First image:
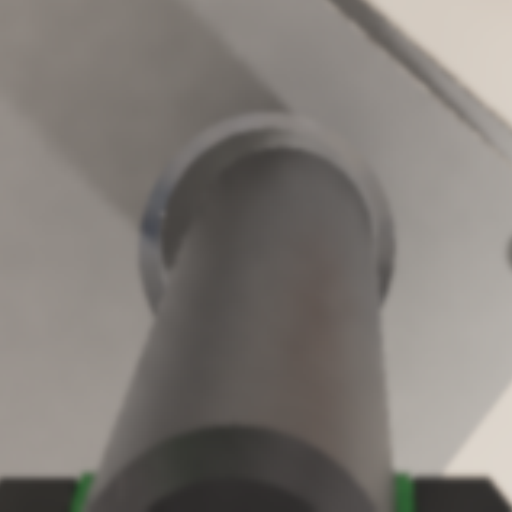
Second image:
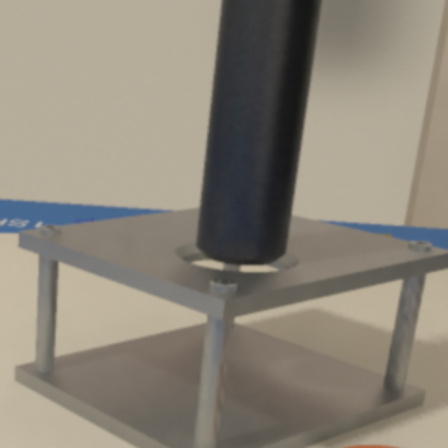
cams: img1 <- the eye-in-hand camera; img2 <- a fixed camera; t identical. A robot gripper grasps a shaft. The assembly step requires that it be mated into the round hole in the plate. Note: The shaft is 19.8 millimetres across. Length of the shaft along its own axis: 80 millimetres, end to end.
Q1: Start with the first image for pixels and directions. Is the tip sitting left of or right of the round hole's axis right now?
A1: Right
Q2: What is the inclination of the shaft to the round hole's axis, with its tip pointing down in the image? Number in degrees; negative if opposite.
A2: 0
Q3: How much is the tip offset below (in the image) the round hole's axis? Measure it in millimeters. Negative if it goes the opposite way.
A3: -0.8
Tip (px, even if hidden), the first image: x=282, y=240
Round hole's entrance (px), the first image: x=267, y=247
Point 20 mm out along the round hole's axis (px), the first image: x=256, y=307
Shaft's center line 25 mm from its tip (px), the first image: x=271, y=314
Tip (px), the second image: x=239, y=256
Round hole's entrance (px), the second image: x=235, y=255
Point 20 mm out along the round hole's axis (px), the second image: x=246, y=165
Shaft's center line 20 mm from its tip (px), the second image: x=250, y=166
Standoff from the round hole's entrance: 0.2 mm
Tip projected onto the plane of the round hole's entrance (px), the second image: x=239, y=257
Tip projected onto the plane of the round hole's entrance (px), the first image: x=282, y=239
